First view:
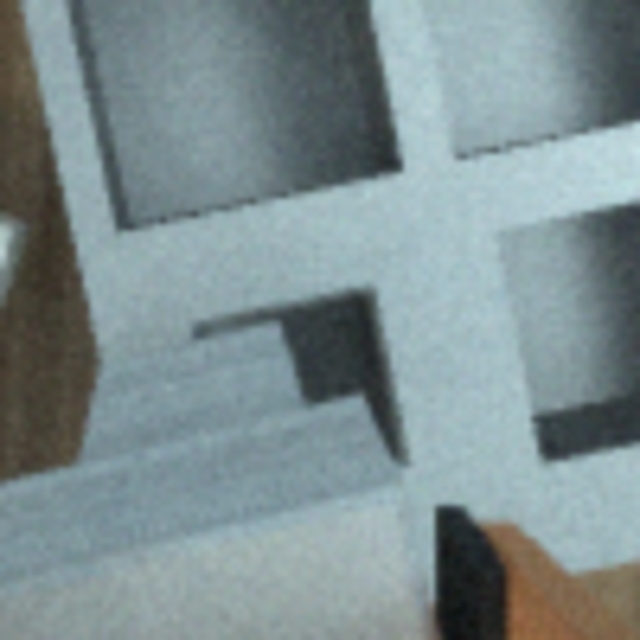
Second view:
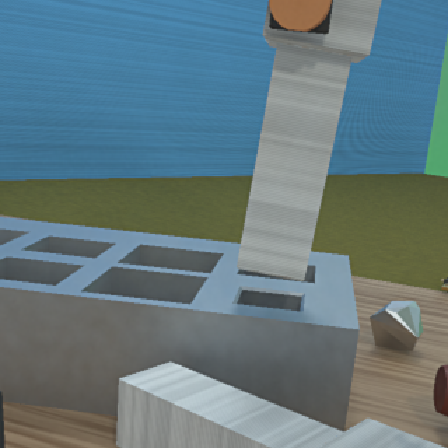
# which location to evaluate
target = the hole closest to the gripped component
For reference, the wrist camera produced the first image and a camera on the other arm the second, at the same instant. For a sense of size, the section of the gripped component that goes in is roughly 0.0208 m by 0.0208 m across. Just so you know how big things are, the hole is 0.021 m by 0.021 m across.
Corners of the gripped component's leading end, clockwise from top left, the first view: (108, 366), (273, 326), (312, 486), (150, 526)
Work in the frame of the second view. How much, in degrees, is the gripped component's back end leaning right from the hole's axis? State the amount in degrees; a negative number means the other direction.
5
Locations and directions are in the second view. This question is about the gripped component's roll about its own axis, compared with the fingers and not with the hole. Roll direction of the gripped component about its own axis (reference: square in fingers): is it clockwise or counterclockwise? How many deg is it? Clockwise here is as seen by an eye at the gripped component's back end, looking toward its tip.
Counterclockwise, 13 degrees
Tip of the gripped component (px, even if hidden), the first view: (211, 427)
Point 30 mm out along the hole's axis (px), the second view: (279, 209)
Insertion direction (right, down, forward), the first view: [-0.02, -0.09, 1.00]
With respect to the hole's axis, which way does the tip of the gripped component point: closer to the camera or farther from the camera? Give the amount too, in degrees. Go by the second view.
0 degrees
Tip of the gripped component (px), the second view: (271, 267)
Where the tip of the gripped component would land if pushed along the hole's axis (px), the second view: (267, 307)
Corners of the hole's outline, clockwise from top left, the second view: (242, 286), (302, 293), (300, 310), (235, 303)
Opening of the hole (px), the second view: (270, 298)
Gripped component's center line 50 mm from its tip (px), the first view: (220, 553)
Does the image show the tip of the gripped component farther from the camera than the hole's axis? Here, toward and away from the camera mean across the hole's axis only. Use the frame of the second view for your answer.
No
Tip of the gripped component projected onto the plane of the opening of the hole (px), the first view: (211, 412)
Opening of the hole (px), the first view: (301, 395)
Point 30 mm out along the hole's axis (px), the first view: (313, 428)
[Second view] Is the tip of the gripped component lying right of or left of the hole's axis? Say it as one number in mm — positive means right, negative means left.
-0.7
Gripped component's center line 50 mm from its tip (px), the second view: (303, 105)
